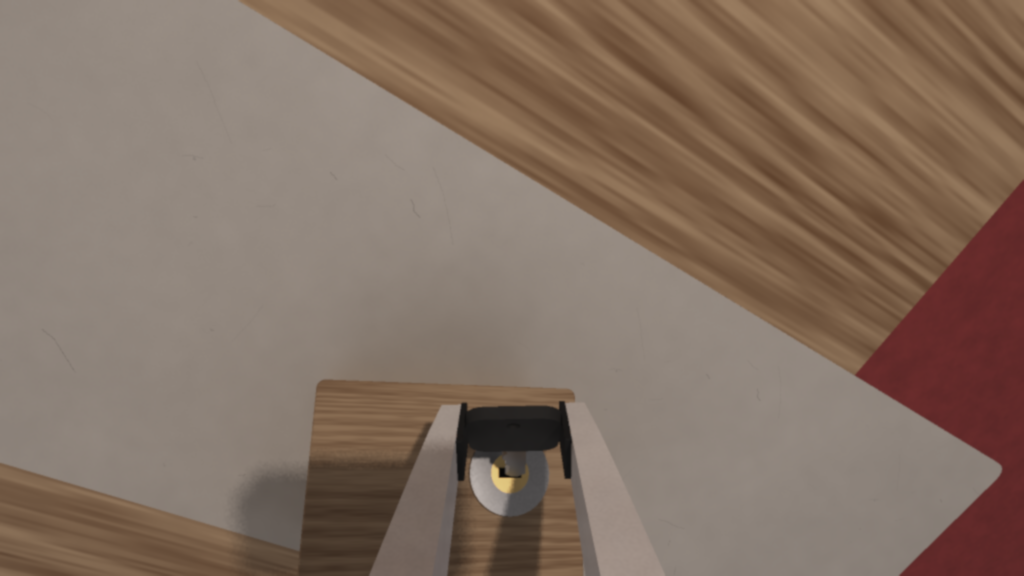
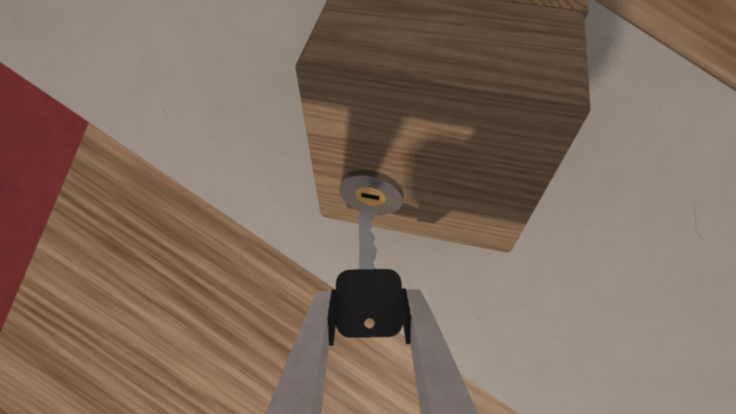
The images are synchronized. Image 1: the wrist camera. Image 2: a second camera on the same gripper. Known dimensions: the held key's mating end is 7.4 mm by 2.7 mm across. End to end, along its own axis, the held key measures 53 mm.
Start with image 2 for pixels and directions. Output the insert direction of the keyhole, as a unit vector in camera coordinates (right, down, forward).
[0.22, -0.81, 0.54]
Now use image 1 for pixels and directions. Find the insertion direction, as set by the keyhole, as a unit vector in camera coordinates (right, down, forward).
[-0.23, 0.35, 0.91]
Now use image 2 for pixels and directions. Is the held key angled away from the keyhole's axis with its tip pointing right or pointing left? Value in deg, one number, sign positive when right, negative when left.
-15
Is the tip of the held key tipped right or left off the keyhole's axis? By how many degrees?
15 deg left
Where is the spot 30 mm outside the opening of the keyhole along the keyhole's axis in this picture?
x=353, y=257
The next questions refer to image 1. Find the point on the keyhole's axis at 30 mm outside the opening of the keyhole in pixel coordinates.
x=533, y=465
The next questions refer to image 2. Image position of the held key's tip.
x=367, y=207
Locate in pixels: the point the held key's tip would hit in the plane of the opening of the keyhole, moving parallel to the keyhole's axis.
x=370, y=196
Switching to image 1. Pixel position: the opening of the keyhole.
x=510, y=472
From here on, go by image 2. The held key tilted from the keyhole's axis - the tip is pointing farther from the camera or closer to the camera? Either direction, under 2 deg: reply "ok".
Closer
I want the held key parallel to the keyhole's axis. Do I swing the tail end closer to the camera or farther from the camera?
Closer
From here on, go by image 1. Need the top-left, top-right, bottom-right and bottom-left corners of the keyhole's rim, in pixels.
x=498, y=467, x=521, y=467, x=521, y=478, x=498, y=478
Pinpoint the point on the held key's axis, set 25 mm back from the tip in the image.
x=513, y=447
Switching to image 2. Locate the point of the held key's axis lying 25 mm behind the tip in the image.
x=368, y=265
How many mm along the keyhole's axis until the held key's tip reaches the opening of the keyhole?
6 mm
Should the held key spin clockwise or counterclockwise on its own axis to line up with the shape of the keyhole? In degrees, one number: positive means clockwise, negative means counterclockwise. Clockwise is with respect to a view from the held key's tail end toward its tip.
-1
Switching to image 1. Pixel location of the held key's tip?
x=514, y=472
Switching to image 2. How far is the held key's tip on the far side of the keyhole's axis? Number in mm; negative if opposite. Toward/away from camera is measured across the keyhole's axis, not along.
0
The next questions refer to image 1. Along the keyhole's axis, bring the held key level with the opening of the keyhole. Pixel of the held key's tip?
x=510, y=473
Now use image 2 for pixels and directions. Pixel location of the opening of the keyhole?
x=370, y=196
